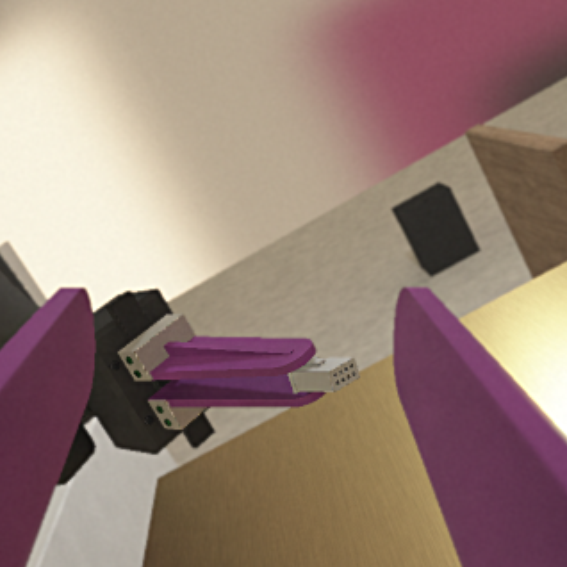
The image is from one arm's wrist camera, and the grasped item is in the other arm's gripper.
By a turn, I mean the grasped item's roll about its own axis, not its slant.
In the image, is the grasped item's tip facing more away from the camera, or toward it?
toward

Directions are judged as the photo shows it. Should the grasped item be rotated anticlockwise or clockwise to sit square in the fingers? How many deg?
13° anticlockwise
